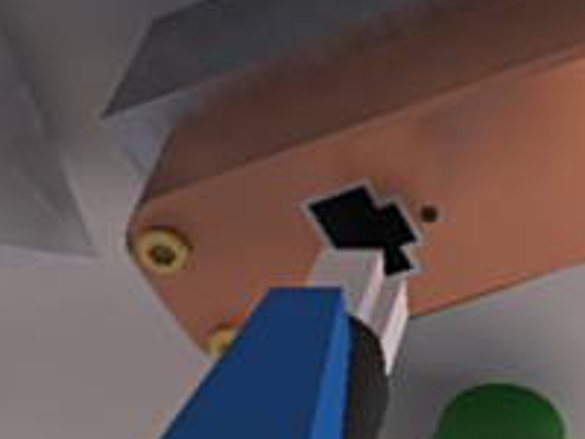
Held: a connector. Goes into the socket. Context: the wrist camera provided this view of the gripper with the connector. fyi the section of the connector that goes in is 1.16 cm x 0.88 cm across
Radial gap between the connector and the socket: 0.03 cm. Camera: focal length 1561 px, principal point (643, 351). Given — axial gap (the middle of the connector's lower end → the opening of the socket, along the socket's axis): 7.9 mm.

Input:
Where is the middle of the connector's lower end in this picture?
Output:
(357, 294)
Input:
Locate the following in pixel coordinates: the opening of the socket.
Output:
(361, 236)
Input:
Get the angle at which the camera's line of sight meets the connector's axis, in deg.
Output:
34
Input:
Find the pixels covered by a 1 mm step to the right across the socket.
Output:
8.9
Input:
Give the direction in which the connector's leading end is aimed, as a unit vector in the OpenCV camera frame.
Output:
[0.05, -0.55, 0.84]
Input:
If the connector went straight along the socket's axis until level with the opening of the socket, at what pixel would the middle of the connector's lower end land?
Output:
(367, 253)
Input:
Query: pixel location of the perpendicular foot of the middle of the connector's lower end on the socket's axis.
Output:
(351, 277)
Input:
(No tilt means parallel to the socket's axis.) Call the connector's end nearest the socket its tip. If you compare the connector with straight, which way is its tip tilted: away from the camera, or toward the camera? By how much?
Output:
Away from the camera, 4 degrees
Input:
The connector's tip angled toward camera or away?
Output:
away
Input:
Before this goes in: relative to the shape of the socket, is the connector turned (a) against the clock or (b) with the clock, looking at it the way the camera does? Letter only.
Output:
b
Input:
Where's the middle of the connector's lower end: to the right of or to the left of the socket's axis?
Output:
Right
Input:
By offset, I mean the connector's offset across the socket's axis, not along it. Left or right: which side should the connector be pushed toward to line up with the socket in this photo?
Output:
left
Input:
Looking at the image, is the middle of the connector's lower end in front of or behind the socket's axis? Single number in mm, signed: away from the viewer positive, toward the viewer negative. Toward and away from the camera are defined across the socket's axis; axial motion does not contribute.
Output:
2
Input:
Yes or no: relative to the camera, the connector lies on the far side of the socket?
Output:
Yes
